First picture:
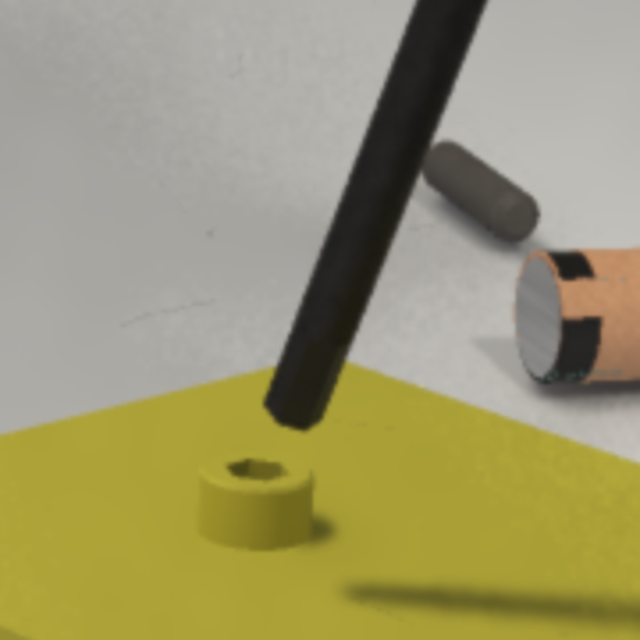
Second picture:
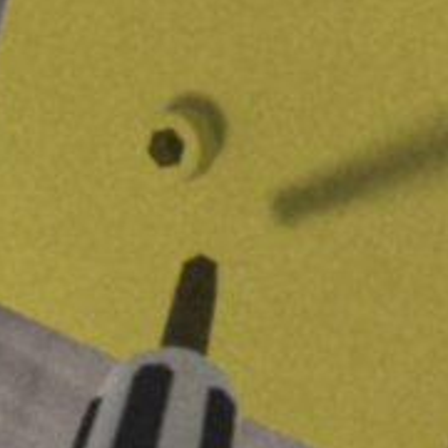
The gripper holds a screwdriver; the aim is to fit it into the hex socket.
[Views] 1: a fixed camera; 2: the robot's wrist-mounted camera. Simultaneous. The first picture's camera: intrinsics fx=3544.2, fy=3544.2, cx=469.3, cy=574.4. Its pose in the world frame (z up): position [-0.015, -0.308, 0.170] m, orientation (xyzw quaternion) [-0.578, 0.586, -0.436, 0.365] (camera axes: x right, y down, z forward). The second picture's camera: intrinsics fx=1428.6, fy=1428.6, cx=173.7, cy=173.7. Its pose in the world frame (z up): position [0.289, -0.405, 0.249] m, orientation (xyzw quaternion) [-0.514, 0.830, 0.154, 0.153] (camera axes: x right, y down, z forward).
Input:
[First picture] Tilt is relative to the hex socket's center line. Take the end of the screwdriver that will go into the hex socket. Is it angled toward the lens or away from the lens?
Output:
Away from the lens

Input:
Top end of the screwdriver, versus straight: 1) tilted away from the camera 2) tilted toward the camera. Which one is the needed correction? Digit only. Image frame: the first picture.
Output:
1

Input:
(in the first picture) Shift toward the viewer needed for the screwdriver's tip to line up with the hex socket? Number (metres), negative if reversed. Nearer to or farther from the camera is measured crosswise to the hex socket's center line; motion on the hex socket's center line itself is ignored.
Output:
-0.0192

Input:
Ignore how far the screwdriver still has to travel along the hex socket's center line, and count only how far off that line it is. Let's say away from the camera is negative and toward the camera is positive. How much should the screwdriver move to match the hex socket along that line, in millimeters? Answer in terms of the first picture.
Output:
-19.2 mm

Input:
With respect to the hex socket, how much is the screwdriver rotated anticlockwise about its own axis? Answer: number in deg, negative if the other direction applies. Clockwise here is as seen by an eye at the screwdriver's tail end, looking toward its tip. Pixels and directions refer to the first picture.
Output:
16

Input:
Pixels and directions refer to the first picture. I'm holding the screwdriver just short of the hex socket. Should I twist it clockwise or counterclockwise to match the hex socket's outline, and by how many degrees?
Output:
Clockwise, 16 degrees.

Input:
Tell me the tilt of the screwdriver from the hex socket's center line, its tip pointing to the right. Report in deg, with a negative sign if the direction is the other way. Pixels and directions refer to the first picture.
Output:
-15

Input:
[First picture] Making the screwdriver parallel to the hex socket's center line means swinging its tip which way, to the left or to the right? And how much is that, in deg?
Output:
15° right

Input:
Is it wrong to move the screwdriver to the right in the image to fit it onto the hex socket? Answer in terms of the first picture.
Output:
Yes

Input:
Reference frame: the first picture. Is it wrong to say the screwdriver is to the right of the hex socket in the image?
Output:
No
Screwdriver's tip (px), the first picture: [290, 415]
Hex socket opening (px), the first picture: [257, 469]
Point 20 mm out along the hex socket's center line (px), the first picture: [268, 273]
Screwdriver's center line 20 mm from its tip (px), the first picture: [360, 236]
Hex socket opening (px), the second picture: [166, 148]
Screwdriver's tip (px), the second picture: [200, 271]
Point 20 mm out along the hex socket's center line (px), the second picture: [105, 159]
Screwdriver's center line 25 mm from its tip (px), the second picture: [188, 328]
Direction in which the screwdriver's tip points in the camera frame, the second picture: [0.08, -0.21, 0.97]
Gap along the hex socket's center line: 0.0122 m
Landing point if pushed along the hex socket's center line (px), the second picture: [233, 258]
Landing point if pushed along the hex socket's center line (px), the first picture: [283, 539]
